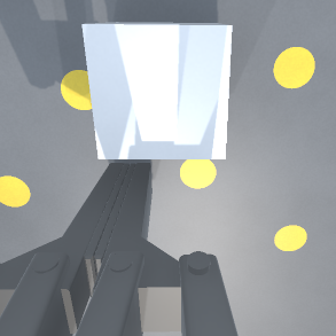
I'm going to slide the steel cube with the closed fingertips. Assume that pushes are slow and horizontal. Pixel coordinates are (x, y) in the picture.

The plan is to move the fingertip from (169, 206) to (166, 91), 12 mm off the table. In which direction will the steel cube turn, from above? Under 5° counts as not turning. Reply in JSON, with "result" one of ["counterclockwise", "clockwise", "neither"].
{"result": "neither"}
